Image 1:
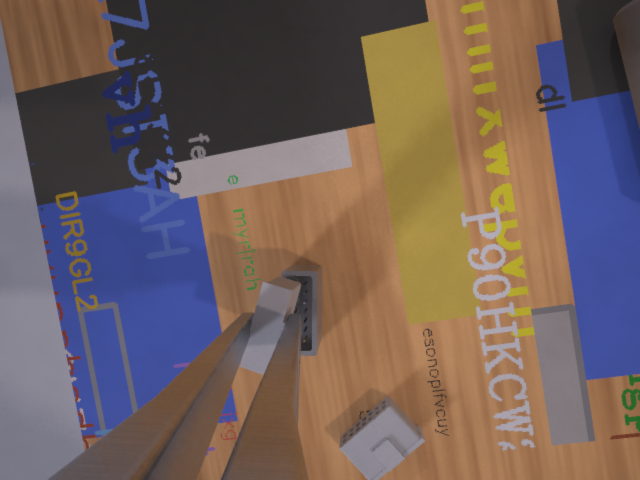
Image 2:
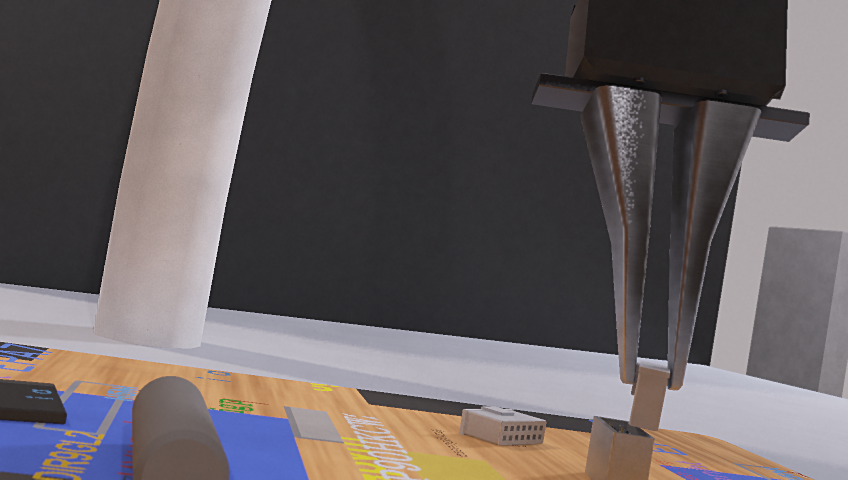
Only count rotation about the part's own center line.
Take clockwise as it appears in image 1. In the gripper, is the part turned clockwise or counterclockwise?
Clockwise
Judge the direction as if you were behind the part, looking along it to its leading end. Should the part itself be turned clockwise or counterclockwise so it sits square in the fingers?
Counterclockwise
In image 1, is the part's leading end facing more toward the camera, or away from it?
Away
